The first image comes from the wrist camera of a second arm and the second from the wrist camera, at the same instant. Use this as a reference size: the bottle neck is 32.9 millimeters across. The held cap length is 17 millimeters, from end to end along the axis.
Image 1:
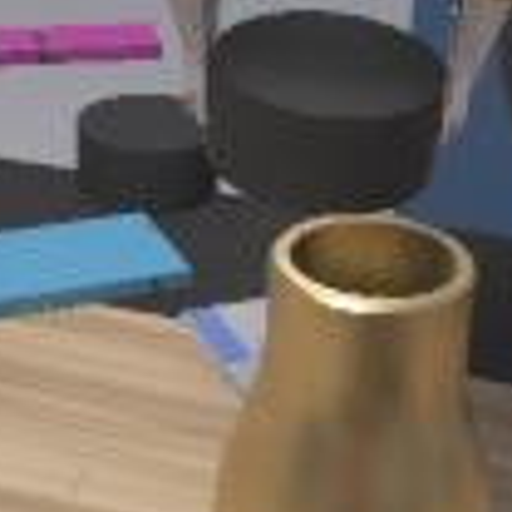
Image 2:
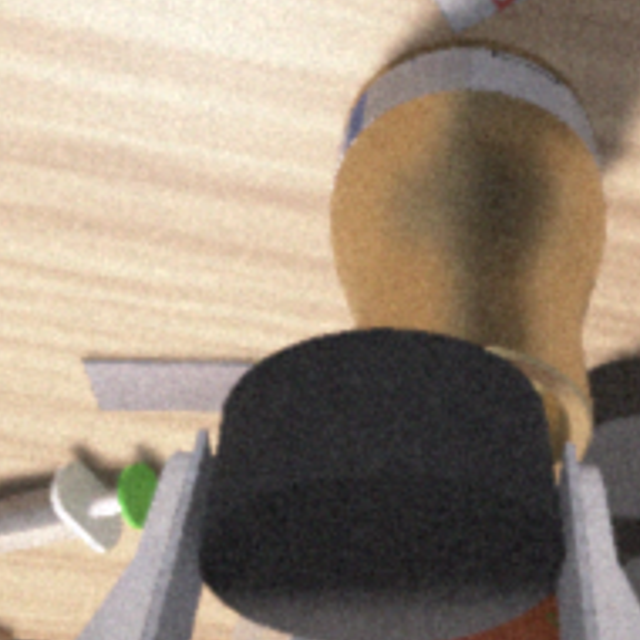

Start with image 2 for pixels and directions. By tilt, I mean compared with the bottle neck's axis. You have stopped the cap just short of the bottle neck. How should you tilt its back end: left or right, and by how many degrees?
Left, 3°
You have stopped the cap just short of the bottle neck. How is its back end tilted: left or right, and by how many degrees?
Right, 3°
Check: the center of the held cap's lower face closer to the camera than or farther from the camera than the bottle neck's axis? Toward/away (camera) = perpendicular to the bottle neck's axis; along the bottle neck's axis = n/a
closer
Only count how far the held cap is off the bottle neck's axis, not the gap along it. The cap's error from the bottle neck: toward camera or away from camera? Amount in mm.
Toward camera, 13.1 mm.
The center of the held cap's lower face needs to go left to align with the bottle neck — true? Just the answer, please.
no
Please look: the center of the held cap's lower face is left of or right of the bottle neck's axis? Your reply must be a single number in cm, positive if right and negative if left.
-1.05
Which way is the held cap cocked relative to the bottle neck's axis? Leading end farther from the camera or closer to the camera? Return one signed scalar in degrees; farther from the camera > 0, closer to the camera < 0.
-5
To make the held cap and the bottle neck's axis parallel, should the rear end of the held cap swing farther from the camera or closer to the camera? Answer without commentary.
closer
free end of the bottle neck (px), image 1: (373, 258)
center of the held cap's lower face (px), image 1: (318, 157)
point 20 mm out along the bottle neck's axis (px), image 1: (384, 141)
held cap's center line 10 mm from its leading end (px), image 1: (325, 102)
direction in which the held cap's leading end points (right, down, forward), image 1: [-0.08, 0.84, 0.54]
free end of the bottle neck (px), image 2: (470, 436)
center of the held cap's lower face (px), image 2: (385, 432)
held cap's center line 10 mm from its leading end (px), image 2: (384, 508)
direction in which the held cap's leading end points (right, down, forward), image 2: [-0.03, -0.73, 0.68]
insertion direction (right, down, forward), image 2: [0.02, -0.67, 0.74]
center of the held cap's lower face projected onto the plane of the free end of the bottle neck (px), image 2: (390, 366)
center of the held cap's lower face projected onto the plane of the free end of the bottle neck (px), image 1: (314, 216)
